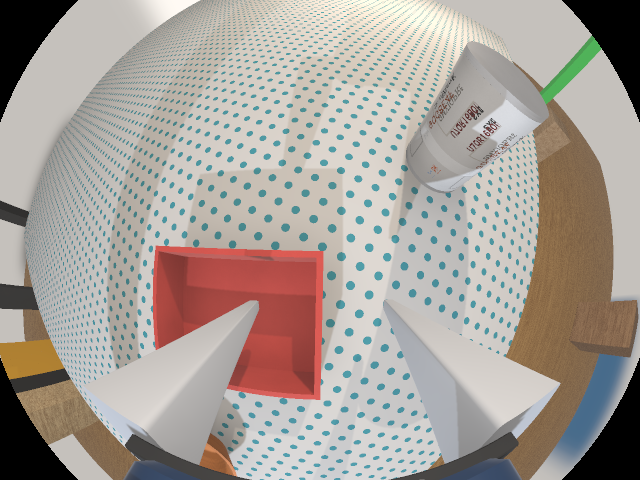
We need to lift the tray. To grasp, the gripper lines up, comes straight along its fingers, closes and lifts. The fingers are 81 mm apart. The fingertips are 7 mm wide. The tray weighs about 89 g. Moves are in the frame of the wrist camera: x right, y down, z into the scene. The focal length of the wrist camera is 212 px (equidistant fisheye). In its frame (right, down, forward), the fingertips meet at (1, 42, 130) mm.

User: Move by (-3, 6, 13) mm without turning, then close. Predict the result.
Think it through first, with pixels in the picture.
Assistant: Open fingertips: (260, 306) and (373, 306)
Their height above the table: 15 mm
Way in: clear.
The fingers overlap it by 27 mm from their tips.
Width at the pads: 3 mm
Once gripped, the pads press on it head-on.
Weight: about 89 g
Center of mass: (237, 317)
The pads can hold that.
Answer: It's held firmly, and lifts cleanly.
